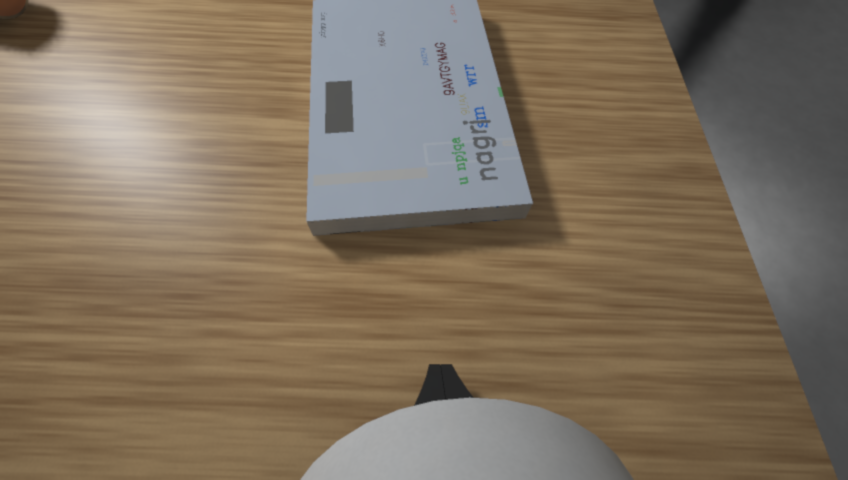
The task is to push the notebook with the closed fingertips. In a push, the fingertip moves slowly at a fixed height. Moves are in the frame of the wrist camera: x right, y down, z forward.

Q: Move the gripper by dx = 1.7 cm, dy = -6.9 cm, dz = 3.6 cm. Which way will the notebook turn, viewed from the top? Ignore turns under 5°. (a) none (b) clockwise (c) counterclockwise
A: c
